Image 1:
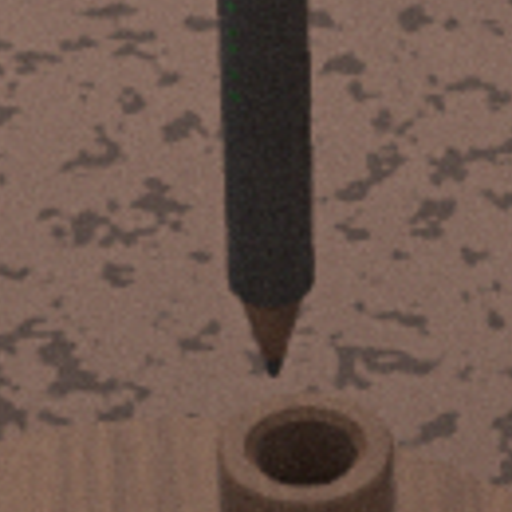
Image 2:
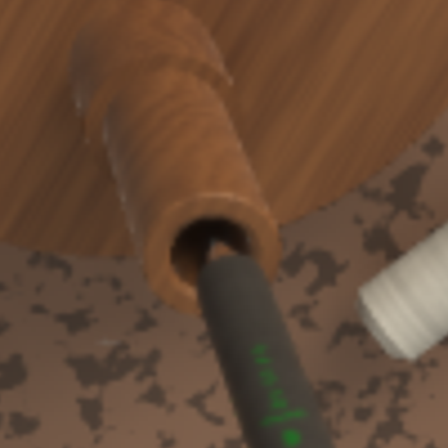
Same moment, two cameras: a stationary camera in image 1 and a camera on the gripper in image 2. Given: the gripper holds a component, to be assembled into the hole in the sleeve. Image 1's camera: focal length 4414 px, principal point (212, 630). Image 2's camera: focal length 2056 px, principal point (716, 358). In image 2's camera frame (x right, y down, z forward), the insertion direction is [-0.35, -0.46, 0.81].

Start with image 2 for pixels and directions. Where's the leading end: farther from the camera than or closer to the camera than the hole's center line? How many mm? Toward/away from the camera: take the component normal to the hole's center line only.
closer, 3.9 mm
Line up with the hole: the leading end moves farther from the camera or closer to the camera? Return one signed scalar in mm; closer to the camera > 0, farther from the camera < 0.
-3.9
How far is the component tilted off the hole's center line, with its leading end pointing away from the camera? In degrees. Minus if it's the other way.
0.0
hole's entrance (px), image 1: (305, 446)
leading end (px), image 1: (273, 376)
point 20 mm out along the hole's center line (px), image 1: (301, 254)
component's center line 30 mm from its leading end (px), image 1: (265, 78)
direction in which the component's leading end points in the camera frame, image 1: [0.03, 0.73, 0.68]
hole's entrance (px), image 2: (212, 257)
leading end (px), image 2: (215, 243)
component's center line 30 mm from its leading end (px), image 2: (266, 380)
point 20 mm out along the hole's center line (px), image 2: (243, 343)
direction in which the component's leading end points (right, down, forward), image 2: [-0.35, -0.46, 0.81]
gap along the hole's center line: 5.0 mm
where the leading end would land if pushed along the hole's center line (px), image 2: (208, 223)
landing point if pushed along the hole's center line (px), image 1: (275, 422)
